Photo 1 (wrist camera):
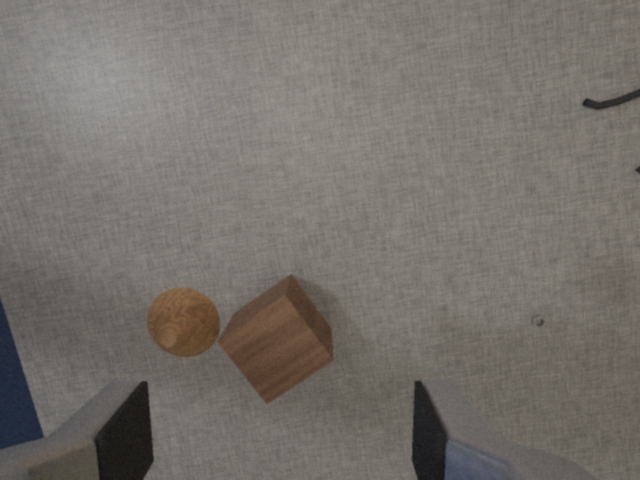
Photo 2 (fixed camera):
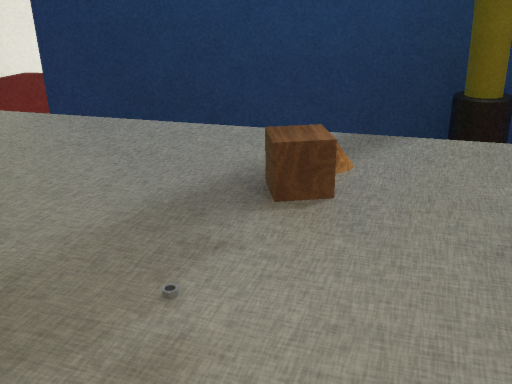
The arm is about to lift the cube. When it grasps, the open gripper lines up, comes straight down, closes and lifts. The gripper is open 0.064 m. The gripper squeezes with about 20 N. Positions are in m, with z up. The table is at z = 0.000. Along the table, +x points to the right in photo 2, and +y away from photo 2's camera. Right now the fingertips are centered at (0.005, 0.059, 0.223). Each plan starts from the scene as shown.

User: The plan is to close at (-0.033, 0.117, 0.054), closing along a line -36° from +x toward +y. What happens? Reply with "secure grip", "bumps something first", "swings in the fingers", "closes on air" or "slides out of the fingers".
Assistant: bumps something first

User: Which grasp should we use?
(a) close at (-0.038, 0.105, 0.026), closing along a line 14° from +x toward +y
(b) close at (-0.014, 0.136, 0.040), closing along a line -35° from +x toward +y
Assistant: (a)

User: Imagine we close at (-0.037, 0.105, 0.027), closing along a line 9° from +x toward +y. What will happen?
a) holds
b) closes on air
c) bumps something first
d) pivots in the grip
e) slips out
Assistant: a

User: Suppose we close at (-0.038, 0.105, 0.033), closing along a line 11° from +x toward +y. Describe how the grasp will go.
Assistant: It's held firmly, and lifts cleanly.

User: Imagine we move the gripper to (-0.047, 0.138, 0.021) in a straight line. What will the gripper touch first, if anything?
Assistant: The cube

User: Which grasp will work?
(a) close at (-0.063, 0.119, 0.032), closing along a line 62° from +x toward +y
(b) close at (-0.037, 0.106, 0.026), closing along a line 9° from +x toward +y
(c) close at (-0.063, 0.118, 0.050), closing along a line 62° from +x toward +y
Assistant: (b)

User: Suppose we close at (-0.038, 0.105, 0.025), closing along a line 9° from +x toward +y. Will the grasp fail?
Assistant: No.

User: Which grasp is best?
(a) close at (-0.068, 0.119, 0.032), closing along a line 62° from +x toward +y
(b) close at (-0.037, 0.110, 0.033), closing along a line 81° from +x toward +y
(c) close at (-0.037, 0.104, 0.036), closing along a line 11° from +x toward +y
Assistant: (c)
